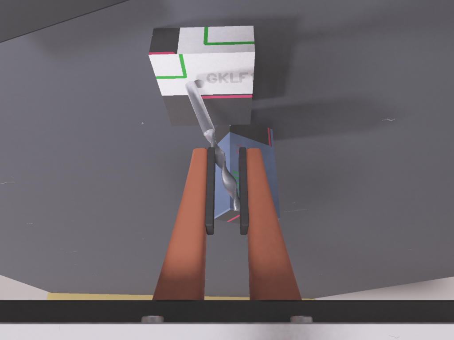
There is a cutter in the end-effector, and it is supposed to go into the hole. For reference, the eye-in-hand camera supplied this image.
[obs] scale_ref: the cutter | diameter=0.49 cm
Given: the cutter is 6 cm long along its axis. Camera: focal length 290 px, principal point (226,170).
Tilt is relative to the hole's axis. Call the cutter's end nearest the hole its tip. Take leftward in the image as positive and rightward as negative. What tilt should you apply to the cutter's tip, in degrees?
-20°
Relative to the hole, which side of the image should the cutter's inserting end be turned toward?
Right
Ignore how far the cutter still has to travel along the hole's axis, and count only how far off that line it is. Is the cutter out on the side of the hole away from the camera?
No
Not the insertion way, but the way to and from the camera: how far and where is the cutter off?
2.0 mm too close to the camera
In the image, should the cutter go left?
No
